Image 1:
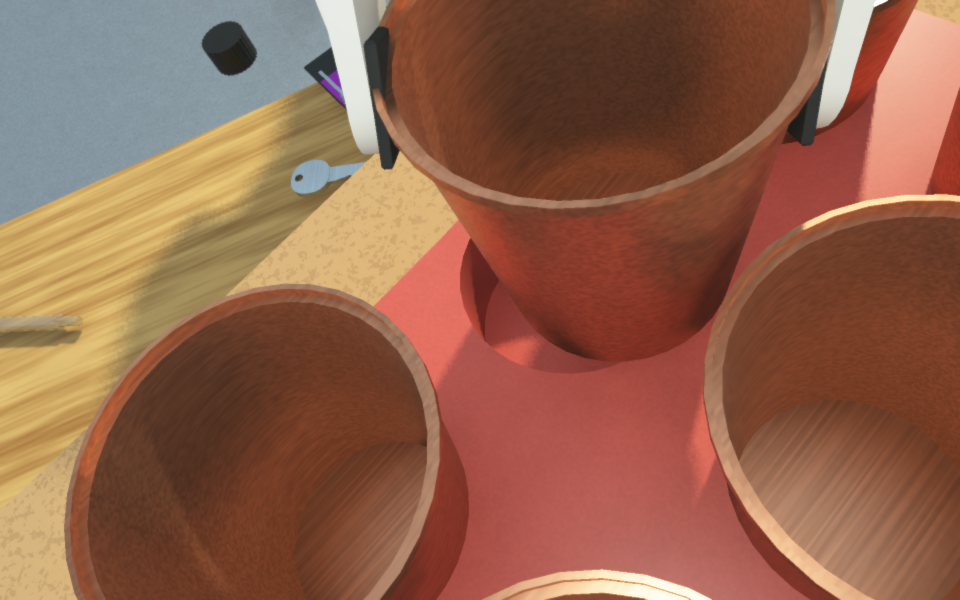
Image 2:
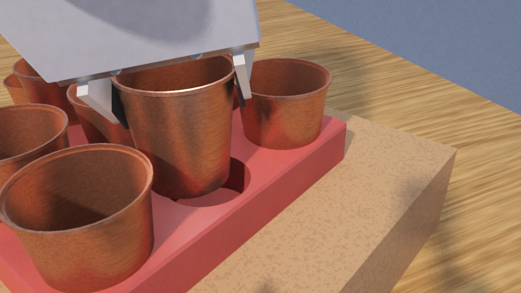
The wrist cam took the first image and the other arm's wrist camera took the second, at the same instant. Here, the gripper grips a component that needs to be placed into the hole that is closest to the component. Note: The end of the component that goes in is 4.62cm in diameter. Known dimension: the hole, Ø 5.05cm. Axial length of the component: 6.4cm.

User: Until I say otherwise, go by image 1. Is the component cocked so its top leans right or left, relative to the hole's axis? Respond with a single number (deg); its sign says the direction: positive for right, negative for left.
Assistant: 0
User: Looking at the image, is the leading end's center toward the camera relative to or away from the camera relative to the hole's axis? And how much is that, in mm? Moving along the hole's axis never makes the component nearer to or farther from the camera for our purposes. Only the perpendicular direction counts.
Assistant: Toward, 2.4 mm
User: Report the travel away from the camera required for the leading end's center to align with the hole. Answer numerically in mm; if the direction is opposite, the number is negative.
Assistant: 2.4
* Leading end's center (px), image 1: (617, 260)
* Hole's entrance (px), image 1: (571, 266)
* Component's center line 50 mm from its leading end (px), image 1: (595, 94)
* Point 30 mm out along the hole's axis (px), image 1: (552, 183)
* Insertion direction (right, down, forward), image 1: [0.22, 0.46, 0.86]
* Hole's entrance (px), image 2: (206, 178)
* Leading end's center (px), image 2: (188, 173)
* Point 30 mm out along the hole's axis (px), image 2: (201, 132)
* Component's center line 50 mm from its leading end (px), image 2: (178, 92)
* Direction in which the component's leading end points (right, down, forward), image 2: [0.02, 0.85, 0.53]
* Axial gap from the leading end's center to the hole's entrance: 2.9 mm
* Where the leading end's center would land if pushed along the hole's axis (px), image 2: (189, 177)
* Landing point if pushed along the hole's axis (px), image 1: (618, 267)
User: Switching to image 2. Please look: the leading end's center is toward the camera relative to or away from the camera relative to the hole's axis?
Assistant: Away
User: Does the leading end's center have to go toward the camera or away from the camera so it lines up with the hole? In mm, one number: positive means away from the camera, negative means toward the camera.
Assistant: -2.9
